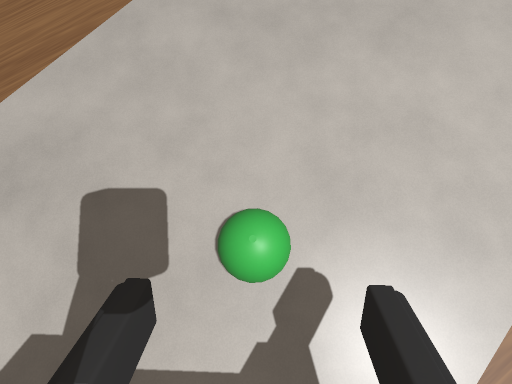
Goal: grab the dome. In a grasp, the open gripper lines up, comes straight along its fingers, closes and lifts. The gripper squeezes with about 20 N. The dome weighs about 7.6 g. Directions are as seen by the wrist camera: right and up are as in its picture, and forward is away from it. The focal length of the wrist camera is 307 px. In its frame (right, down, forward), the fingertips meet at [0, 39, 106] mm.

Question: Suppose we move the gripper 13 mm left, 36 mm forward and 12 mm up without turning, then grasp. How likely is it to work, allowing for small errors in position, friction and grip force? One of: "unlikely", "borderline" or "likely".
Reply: unlikely
